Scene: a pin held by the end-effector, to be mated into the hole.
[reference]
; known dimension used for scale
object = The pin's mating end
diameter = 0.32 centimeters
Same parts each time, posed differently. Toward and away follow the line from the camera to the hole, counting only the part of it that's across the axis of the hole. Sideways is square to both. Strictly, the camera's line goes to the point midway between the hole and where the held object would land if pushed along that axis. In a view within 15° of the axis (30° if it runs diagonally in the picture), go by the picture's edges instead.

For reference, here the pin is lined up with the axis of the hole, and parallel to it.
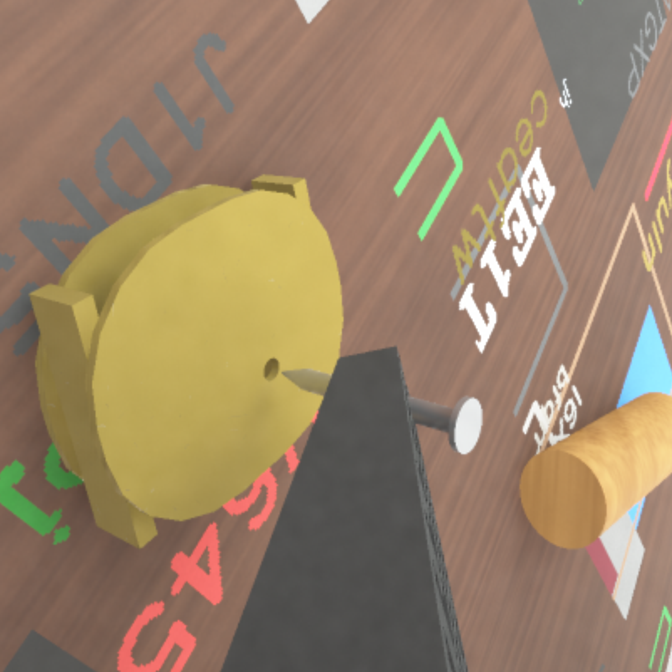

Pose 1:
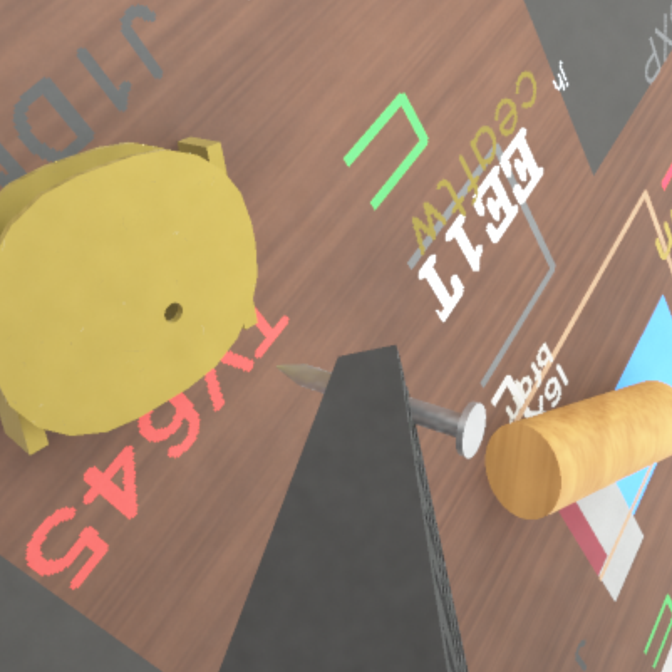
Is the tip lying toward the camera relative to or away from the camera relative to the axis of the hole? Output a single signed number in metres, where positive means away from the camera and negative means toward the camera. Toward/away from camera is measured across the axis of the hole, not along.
0.0034
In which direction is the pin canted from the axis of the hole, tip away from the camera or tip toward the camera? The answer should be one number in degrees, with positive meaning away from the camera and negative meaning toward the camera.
-11.4
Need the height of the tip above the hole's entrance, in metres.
0.0256

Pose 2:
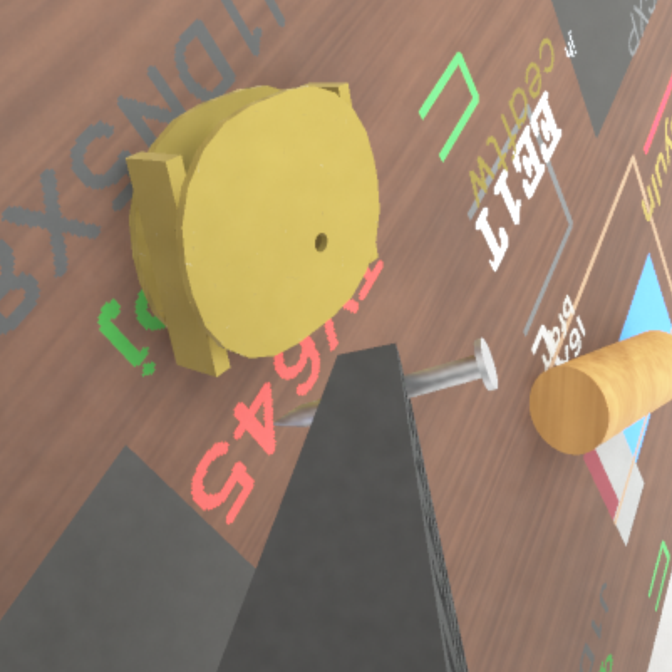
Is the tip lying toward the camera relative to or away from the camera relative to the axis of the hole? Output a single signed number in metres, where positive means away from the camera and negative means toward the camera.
-0.0165
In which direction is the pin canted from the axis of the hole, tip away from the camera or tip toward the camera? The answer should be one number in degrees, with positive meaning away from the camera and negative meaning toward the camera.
-15.9
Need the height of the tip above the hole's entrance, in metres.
0.0134

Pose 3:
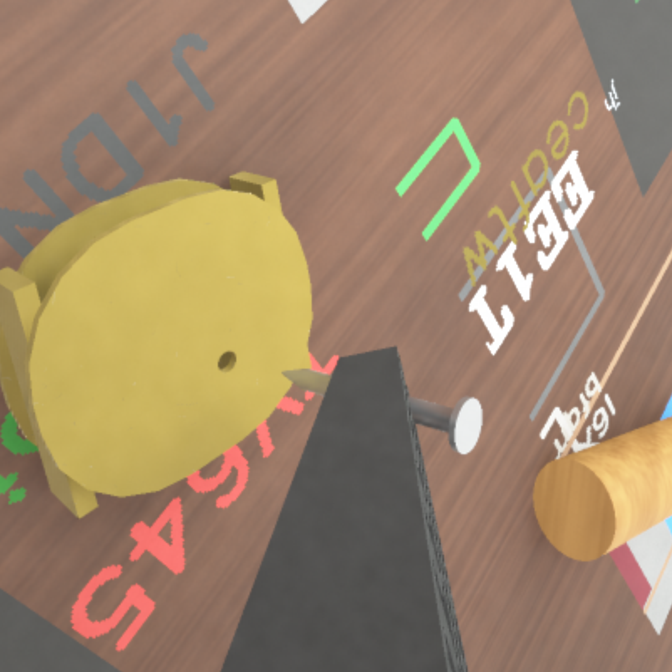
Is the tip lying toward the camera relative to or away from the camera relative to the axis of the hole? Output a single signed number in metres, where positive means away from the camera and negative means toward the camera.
0.0015
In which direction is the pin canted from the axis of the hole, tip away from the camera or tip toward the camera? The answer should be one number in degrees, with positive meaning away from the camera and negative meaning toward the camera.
-5.5
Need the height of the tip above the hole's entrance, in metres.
0.0113

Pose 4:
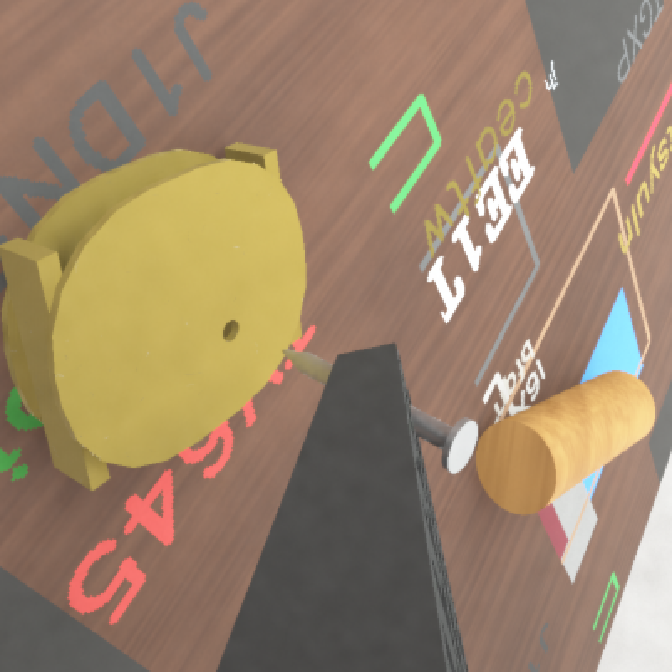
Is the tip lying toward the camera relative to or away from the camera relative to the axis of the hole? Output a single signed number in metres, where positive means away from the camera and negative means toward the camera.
0.0001
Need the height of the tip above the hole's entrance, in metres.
0.0117
